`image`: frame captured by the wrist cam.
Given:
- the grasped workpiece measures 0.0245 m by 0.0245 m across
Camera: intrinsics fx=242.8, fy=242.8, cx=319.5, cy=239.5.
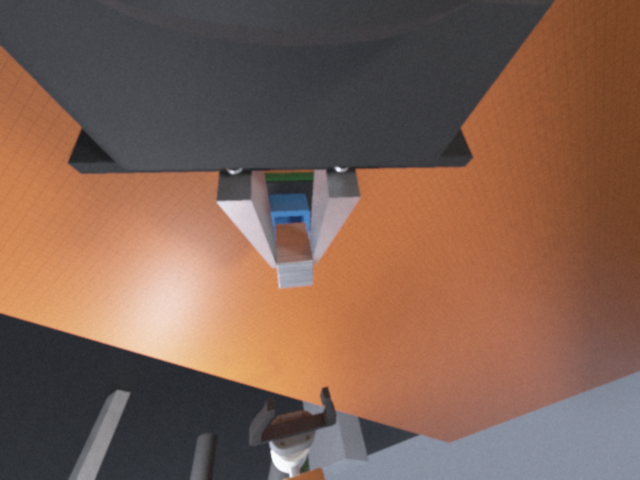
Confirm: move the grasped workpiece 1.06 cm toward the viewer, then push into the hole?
Not yet. That move goes the wrong way. Move the grasped workpiece 1.06 cm away from the viewer. Then guide it straight in.

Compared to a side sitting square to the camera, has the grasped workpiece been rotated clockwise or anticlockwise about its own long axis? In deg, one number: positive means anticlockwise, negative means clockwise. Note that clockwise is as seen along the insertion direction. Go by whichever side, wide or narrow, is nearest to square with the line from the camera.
-3.1
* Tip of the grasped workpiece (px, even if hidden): [291, 235]
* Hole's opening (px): [289, 228]
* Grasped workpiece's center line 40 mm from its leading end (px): [295, 268]
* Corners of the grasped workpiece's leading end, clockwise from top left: [276, 224], [304, 222], [304, 244], [278, 246]
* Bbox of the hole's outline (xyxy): [274, 215, 304, 240]
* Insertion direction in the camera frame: [-0.16, -0.60, 0.79]
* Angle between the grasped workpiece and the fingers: 61.5°
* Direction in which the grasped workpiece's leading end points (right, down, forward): [-0.16, -0.61, 0.78]
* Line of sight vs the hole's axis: 34.2°
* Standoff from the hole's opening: 2.55 cm
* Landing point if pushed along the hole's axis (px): [289, 219]
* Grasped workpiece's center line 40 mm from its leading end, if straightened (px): [295, 267]
